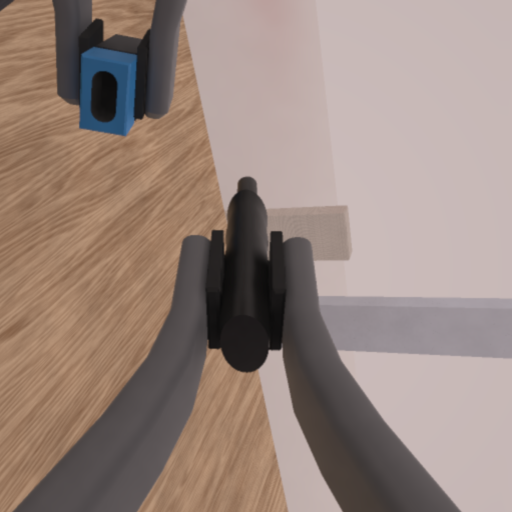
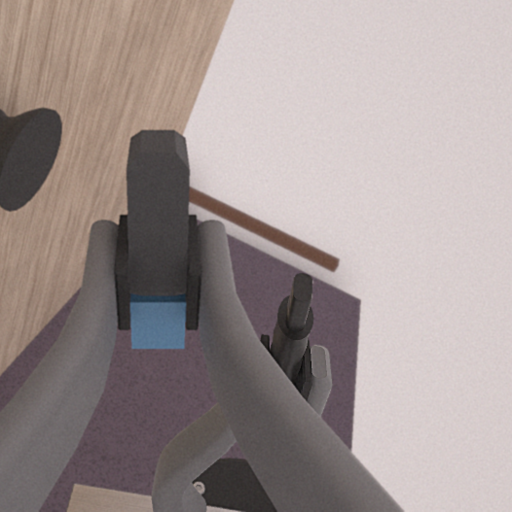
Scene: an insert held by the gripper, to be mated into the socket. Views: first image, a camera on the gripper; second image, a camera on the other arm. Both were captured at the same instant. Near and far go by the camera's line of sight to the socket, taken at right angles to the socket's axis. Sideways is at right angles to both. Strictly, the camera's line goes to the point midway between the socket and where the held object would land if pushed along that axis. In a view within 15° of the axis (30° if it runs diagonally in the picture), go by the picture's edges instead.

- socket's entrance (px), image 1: (104, 97)
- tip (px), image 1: (248, 194)
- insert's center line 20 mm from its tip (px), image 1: (246, 254)
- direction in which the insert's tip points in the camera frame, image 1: [0.01, -0.64, 0.77]
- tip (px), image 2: (303, 286)
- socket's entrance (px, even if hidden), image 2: (158, 325)
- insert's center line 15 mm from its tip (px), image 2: (291, 332)
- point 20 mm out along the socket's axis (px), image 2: (158, 401)
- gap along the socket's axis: 0.1 cm
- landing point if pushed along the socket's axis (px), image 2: (303, 281)
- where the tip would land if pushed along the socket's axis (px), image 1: (247, 191)

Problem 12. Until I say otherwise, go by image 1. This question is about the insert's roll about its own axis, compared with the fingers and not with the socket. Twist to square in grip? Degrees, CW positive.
+4°

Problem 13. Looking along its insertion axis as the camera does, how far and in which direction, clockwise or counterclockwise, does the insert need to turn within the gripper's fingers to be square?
It needs to turn 4° clockwise in the fingers.

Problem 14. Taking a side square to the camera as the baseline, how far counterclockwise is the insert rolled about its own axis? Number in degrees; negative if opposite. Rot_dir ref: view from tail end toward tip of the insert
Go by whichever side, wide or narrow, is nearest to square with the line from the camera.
4

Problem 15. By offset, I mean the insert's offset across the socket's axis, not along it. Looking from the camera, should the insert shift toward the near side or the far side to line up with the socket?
Near side

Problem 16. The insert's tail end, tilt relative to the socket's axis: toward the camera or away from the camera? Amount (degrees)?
10° away

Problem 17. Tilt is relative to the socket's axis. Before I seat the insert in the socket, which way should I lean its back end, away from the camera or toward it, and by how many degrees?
Toward the camera, by 10 degrees.

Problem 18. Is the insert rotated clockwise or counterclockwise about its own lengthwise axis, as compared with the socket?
counterclockwise

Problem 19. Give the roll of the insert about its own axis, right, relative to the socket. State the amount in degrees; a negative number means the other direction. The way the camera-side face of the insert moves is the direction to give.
-14

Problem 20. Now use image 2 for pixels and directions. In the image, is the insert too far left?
No
